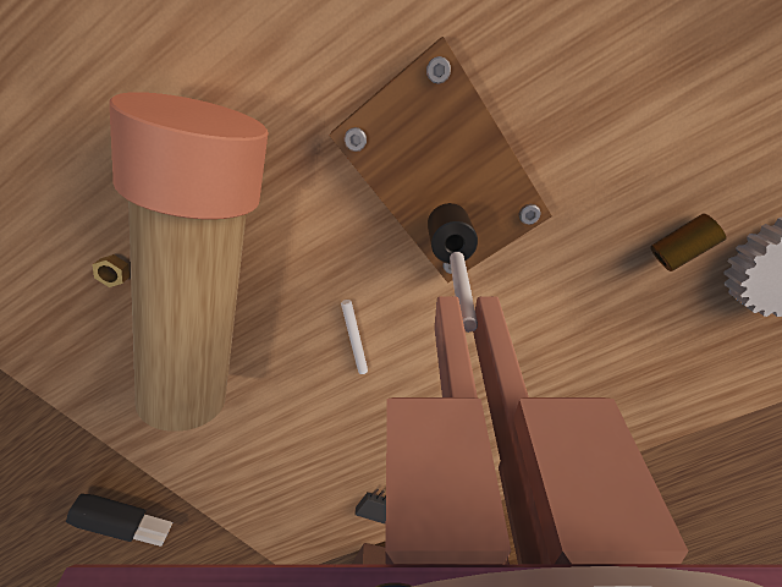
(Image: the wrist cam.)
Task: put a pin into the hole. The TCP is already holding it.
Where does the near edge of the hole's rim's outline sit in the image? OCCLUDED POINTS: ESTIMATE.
[452, 235]
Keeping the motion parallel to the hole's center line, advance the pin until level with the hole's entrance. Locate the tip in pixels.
[455, 254]
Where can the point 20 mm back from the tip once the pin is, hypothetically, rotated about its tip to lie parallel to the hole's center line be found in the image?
[467, 292]
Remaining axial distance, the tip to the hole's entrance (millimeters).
2.4 mm
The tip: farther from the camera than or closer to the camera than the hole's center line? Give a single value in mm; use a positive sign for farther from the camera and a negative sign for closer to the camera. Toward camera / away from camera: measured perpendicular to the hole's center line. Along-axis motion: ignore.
3.2
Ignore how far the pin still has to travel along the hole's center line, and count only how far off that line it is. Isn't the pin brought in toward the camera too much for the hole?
No
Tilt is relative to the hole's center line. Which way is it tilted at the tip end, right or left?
right
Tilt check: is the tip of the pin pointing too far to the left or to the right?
right
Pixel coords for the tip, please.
[456, 257]
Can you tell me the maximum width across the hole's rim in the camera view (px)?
18
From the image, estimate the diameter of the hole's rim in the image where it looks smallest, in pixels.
16
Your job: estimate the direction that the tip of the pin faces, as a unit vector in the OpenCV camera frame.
[0.06, -0.51, 0.86]
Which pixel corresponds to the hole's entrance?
[454, 243]
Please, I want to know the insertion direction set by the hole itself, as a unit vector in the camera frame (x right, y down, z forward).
[0.00, -0.51, 0.86]
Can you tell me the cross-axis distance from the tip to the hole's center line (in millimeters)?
3.3
